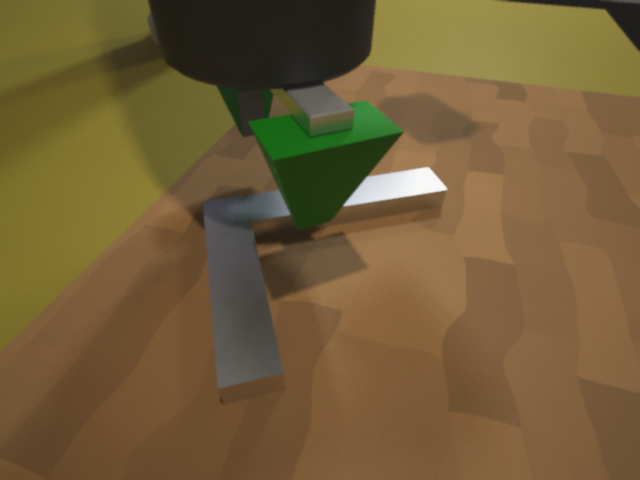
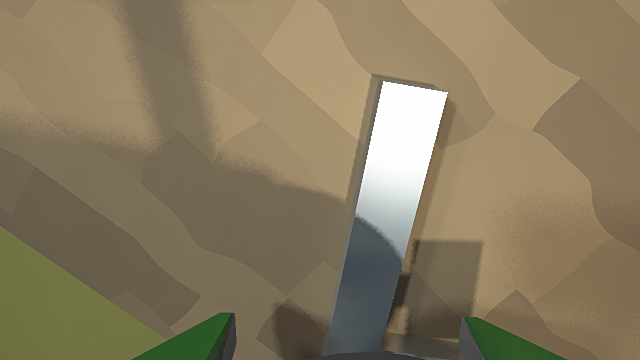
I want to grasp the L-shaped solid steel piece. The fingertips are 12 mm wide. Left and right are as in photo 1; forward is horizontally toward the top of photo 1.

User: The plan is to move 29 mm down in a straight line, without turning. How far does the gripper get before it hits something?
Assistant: About 23 mm
